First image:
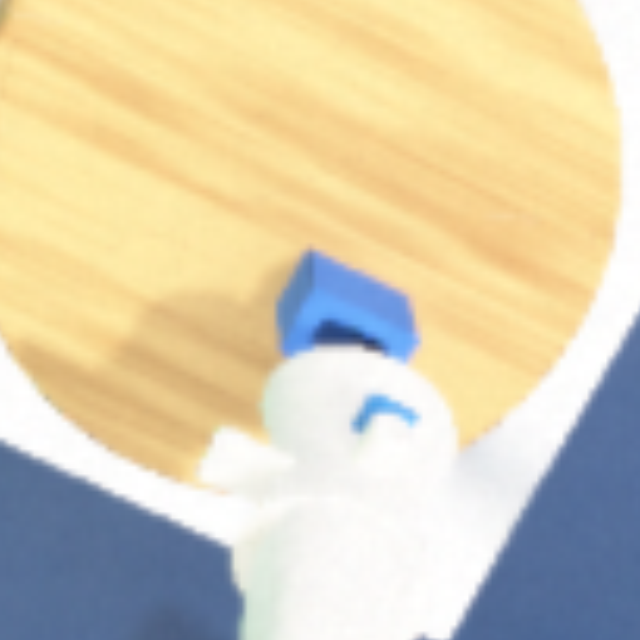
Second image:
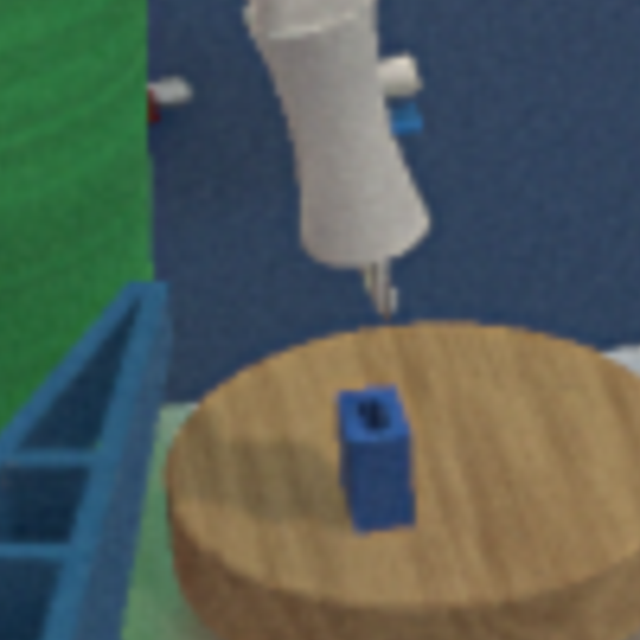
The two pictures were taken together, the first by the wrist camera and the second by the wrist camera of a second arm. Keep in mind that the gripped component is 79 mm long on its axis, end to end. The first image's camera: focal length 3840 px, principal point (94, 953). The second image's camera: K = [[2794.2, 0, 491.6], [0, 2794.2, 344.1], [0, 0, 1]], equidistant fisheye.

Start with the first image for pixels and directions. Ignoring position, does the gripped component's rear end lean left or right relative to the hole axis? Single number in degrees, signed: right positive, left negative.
-9

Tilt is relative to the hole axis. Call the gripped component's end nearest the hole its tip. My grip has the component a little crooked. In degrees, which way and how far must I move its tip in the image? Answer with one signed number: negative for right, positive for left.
9°

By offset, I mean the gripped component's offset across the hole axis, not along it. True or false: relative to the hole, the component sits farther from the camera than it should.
False

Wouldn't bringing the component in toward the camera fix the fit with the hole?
No

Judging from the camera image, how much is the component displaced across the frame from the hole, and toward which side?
1 mm toward the right

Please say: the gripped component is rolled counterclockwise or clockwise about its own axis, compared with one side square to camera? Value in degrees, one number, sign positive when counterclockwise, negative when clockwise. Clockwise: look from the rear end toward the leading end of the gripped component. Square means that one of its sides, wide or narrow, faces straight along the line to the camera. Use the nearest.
-19

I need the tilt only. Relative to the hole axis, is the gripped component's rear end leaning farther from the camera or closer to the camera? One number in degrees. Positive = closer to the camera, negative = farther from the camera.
-5

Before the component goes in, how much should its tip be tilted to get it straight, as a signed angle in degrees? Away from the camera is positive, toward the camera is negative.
+5°
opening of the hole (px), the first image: (350, 346)
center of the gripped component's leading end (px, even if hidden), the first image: (366, 369)
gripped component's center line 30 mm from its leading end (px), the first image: (331, 597)
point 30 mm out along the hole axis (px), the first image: (380, 511)
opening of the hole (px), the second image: (372, 413)
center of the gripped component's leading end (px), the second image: (385, 315)
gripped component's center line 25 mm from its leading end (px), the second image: (316, 31)
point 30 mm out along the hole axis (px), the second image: (354, 78)
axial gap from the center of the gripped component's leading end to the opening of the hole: 9 mm
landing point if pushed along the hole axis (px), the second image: (390, 410)
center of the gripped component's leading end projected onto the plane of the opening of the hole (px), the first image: (358, 325)
